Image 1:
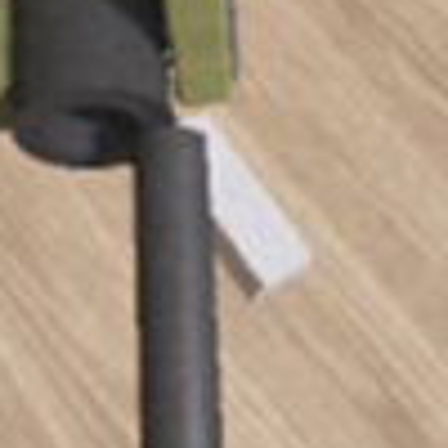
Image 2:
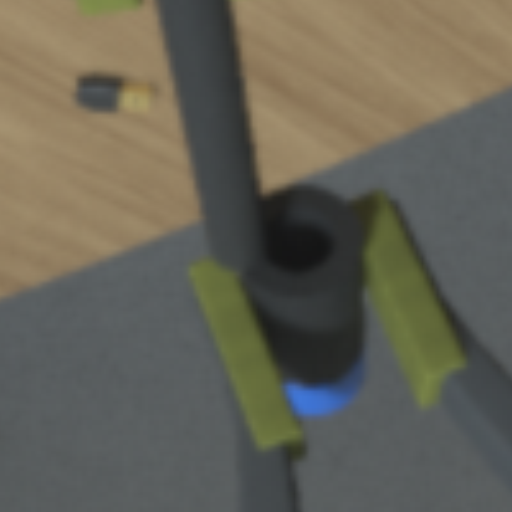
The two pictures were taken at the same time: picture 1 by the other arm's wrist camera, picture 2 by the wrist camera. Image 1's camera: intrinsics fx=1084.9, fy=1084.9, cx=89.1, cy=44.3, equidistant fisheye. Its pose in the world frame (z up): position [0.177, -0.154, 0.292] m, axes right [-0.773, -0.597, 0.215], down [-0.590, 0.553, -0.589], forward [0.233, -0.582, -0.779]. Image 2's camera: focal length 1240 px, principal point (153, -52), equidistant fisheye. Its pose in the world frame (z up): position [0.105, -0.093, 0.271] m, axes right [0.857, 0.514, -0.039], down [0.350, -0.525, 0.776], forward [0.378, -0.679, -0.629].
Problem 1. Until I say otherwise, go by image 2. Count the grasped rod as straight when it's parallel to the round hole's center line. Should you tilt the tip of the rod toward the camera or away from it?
away
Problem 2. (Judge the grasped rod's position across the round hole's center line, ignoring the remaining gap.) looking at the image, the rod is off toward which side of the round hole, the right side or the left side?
the left side
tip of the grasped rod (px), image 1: (169, 140)
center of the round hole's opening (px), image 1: (92, 131)
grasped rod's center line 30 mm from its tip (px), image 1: (180, 424)
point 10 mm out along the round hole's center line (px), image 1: (96, 216)
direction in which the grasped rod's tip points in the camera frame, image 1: [-0.01, -0.88, 0.47]
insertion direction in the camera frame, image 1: [-0.04, -0.82, 0.57]
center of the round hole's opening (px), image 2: (298, 239)
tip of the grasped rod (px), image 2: (239, 245)
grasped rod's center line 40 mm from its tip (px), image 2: (201, 44)
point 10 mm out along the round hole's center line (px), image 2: (293, 204)
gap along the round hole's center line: 1.1 mm
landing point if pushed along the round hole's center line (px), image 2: (240, 249)
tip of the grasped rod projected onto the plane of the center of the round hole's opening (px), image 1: (168, 131)
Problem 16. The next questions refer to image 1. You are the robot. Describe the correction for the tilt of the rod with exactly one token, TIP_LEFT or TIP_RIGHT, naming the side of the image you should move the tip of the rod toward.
TIP_LEFT
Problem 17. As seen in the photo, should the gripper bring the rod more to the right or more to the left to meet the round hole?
It should bring it more to the left.
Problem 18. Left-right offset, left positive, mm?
-8.0 mm
